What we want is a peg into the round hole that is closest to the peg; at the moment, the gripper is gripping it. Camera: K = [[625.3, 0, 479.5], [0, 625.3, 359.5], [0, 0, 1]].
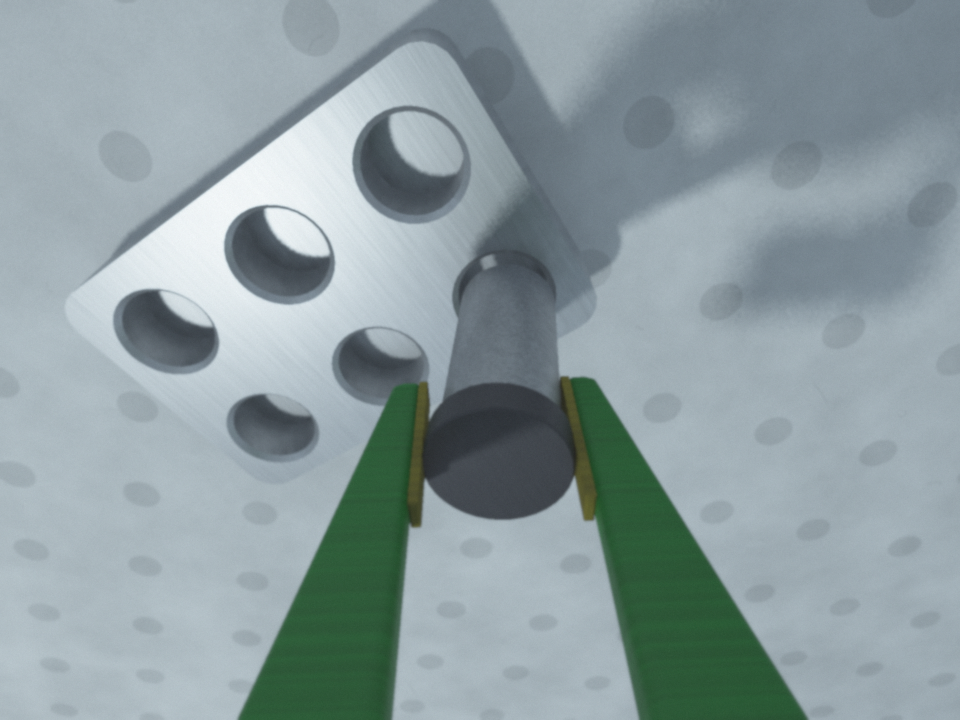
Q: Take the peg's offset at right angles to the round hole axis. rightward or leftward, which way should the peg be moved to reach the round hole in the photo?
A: leftward
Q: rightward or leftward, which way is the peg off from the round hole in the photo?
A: rightward
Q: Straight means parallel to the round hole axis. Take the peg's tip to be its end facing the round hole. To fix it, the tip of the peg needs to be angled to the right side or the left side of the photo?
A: It needs to be angled to the left side.
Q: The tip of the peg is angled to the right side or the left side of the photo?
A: It is angled to the right side.
